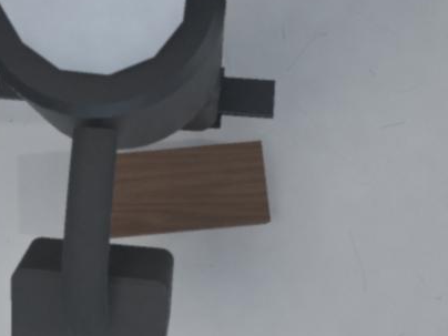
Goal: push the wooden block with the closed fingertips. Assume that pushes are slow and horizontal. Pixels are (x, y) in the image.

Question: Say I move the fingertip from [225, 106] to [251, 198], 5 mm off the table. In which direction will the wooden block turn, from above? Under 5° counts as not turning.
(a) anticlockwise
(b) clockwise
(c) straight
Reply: b
